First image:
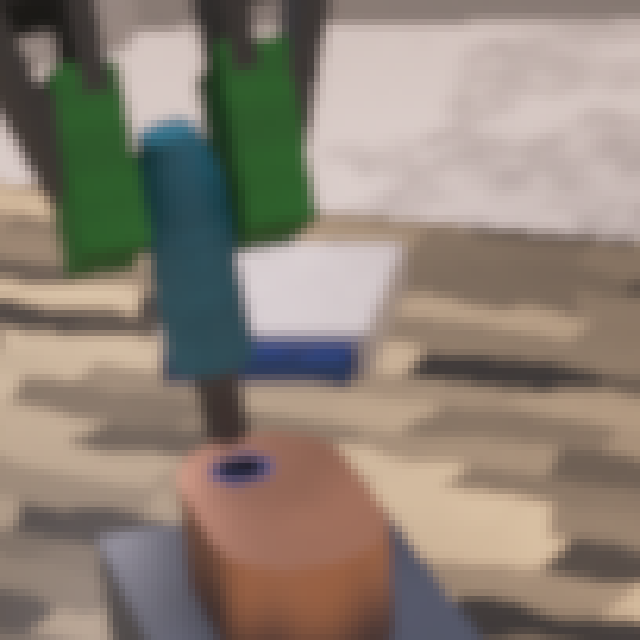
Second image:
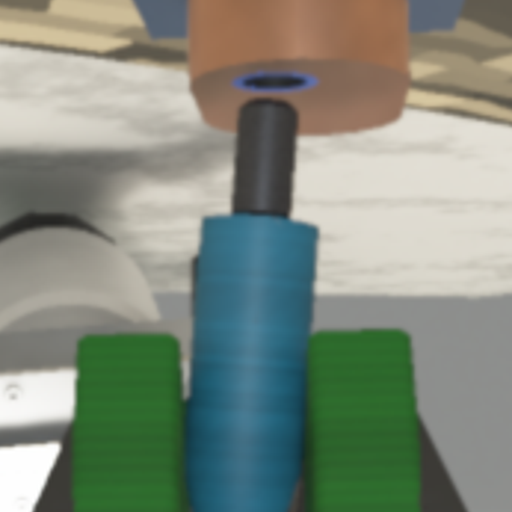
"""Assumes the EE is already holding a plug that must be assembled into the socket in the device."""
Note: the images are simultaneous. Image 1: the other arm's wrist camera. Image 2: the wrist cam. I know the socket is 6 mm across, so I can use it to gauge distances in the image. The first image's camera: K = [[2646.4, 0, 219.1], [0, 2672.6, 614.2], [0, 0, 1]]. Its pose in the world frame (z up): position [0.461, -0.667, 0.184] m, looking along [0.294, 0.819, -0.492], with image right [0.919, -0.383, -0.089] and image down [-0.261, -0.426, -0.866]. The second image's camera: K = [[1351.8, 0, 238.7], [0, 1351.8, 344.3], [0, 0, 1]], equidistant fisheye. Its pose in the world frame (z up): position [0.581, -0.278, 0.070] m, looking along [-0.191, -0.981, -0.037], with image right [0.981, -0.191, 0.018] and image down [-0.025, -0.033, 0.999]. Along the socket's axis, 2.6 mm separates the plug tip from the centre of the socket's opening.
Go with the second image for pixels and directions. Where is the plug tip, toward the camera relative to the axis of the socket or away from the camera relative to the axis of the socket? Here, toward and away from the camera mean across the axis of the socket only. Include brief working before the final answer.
The second image: tip at (269, 102), socket at (274, 82)
The first image: tip at (228, 439), socket at (241, 468)
Let g be the gap along the axis, d the offset away from the second image's camera, and s the offset to the right in the second image
s ≈ -0.5 mm
In the second image it looks 1.8 mm out along the axis: 0.97 g + 0.23 d = 1.8
In the first image it looks 3.7 mm out along the axis: 0.9 g - 0.44 d + 0.09 s = 3.7
Solving: g = 2.6 mm, d = -3.2 mm
=> Toward
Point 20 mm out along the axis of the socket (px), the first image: (226, 314)
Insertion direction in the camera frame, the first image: [0.09, 0.87, 0.49]
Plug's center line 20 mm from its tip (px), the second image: (252, 324)
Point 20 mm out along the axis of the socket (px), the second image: (279, 298)
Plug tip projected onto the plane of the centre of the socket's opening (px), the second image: (268, 74)
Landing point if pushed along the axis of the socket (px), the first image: (230, 458)
